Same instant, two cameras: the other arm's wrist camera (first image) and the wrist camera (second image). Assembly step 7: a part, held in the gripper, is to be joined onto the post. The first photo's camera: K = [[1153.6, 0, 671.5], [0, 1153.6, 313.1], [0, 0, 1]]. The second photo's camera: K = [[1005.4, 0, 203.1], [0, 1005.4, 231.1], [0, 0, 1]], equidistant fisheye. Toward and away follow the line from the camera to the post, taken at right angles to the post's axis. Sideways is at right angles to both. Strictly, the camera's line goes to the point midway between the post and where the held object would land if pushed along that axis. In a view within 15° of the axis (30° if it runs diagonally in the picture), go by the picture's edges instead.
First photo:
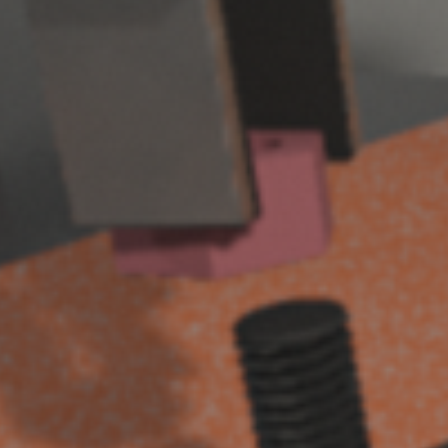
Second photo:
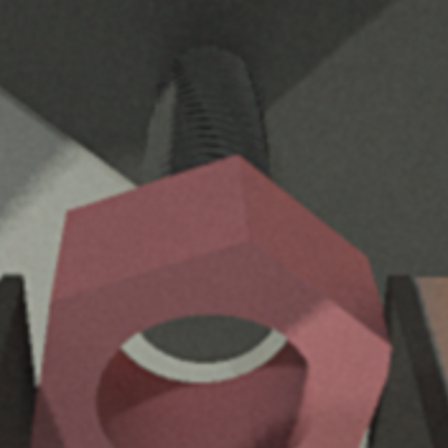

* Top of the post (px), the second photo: (204, 304)
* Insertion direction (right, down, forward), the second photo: [0.01, -0.49, 0.87]
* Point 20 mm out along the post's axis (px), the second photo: (201, 438)
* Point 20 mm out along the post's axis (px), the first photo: (262, 173)
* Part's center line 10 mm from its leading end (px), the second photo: (205, 376)
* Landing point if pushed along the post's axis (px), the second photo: (203, 249)
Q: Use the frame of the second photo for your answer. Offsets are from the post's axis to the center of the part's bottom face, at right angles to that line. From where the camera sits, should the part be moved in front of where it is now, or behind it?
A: behind
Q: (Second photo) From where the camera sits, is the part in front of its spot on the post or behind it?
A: in front
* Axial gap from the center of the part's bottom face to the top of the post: 9.7 mm
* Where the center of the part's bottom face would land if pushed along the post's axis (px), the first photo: (246, 316)
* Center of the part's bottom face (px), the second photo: (202, 305)
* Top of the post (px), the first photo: (289, 315)
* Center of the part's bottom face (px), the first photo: (232, 249)
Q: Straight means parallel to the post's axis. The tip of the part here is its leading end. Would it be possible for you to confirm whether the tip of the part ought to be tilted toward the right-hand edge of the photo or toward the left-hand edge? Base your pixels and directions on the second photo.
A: It ought to be tilted toward the right-hand edge.
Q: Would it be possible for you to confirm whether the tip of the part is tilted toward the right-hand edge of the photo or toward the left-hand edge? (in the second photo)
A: It is tilted toward the left-hand edge.
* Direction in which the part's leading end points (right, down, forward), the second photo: [-0.03, -0.50, 0.87]
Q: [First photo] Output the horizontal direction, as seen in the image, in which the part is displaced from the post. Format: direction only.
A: left
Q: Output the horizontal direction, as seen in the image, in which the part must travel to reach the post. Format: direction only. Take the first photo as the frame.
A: right
